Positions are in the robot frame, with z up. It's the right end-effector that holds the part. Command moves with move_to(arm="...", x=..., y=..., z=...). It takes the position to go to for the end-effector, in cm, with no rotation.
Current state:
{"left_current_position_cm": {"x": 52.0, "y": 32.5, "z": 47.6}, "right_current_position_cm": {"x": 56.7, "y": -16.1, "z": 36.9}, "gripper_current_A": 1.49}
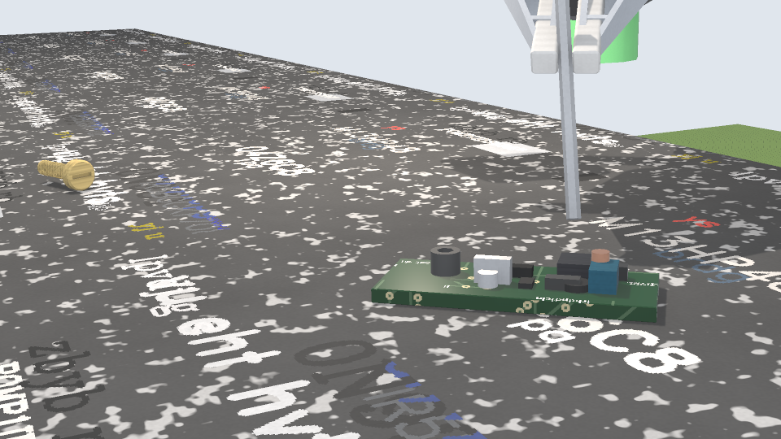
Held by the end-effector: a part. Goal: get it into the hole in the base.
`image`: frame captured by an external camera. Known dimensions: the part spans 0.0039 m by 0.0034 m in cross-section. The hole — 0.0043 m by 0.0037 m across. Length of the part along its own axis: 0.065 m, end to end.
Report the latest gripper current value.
1.49 A
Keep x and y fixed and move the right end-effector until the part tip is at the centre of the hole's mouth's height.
move_to(arm="right", x=56.7, y=-16.1, z=36.8)
